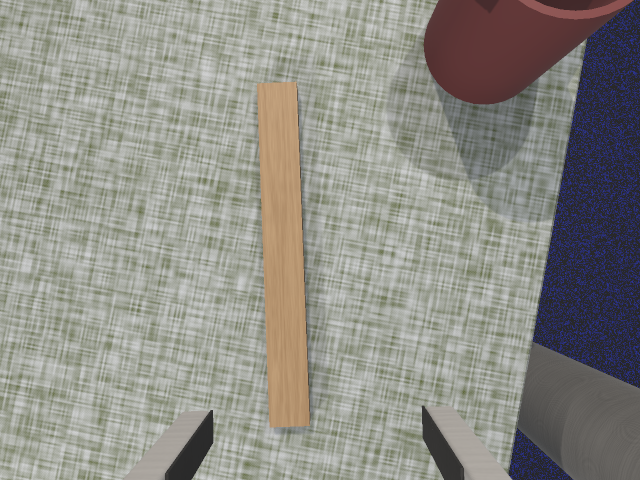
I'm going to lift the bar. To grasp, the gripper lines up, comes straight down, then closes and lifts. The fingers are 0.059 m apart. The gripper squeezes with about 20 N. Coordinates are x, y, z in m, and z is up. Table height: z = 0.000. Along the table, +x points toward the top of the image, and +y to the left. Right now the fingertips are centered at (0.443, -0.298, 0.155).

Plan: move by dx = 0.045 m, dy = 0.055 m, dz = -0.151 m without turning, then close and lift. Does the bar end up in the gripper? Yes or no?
No

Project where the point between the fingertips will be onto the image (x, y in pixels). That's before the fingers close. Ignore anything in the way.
(233, 257)
